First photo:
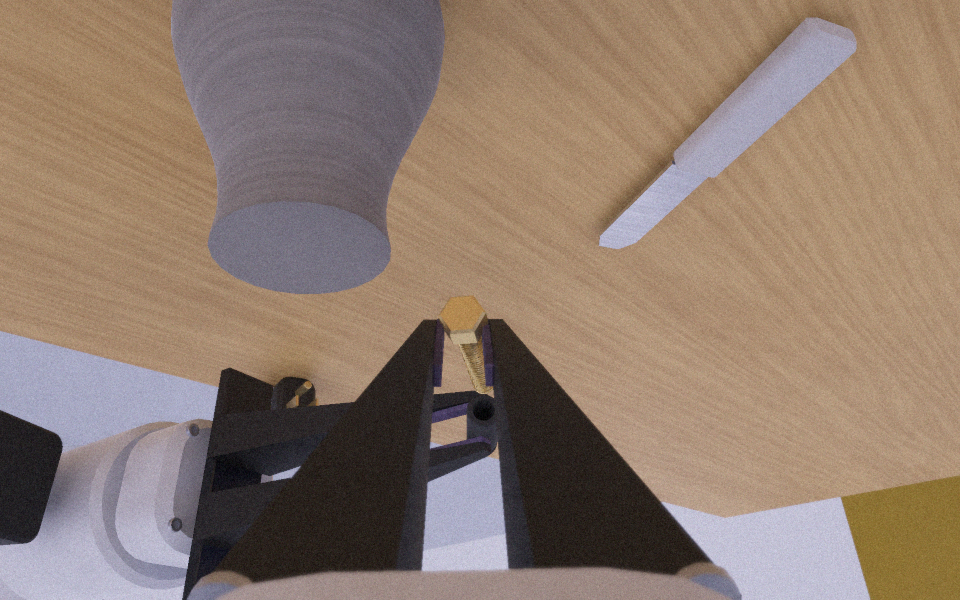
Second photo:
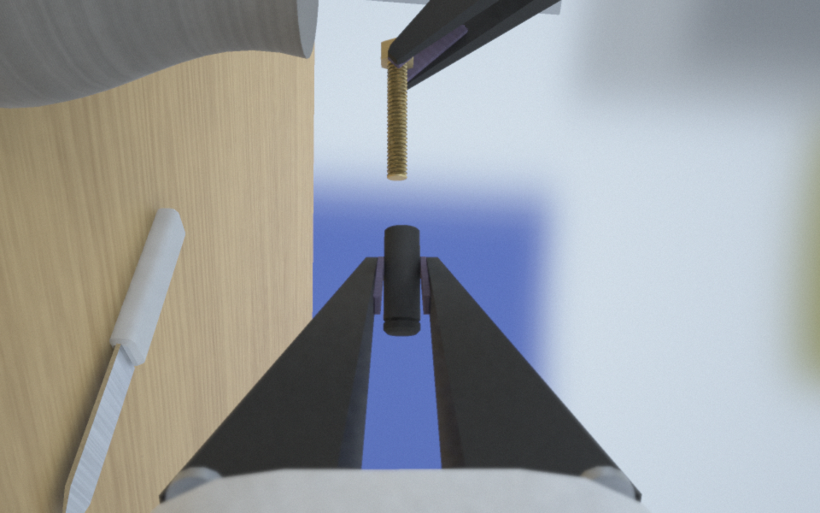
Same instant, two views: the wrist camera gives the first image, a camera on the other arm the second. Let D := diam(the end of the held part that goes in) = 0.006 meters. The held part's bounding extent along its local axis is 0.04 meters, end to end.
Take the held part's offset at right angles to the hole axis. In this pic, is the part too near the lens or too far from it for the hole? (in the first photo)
Too far
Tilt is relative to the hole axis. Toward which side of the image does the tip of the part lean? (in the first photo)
Right
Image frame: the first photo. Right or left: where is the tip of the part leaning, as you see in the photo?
right
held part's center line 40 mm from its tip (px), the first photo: (461, 313)
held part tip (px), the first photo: (484, 384)
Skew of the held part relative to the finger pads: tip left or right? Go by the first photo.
right
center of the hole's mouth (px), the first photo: (483, 410)
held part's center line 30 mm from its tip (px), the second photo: (397, 77)
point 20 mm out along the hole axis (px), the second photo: (402, 163)
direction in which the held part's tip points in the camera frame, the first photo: [0.13, 0.49, 0.86]
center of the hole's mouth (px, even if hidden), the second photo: (402, 230)
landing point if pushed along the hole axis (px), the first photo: (483, 405)
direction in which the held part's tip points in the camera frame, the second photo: [0.00, 0.99, -0.15]
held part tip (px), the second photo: (397, 178)
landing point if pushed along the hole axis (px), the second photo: (396, 230)
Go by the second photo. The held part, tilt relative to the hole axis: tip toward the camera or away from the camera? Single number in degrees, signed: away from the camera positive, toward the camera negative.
8
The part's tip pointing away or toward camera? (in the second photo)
away
